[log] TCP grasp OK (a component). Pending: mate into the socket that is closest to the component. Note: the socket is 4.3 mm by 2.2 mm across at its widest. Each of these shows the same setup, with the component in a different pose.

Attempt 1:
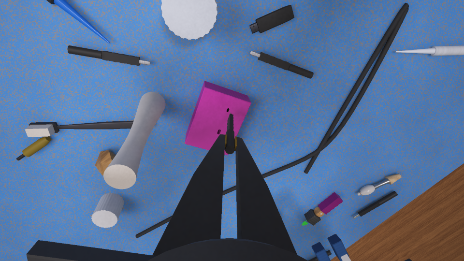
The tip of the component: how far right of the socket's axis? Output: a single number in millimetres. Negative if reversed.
1.5
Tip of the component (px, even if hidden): (230, 113)

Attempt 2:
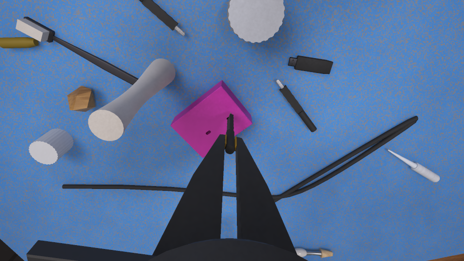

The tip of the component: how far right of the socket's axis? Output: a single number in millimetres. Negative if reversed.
1.8
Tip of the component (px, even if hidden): (230, 113)

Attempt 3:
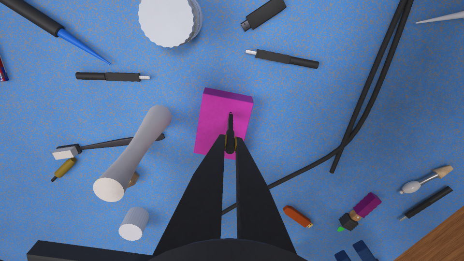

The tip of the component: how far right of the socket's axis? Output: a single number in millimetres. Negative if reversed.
0.0
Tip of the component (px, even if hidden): (230, 113)

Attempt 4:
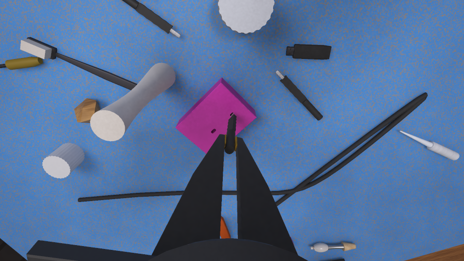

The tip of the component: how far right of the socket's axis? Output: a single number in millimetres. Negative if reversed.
1.0
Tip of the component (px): (232, 114)

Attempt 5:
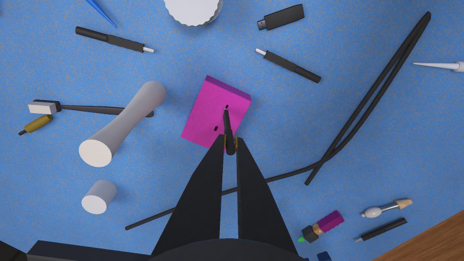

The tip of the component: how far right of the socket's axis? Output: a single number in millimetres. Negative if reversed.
-1.8
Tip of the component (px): (224, 108)

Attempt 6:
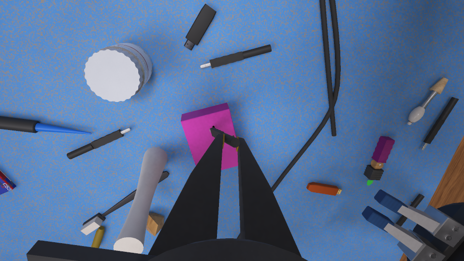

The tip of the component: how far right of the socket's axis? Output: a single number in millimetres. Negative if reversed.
-3.9
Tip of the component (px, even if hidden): (210, 130)

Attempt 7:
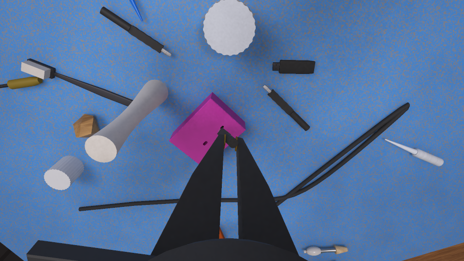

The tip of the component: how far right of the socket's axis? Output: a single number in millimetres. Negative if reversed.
-2.4
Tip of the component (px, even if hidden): (219, 130)

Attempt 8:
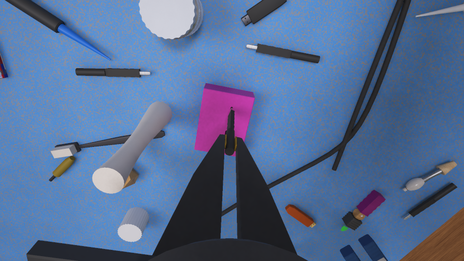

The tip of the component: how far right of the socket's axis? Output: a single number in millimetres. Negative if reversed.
-0.1
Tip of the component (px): (231, 108)
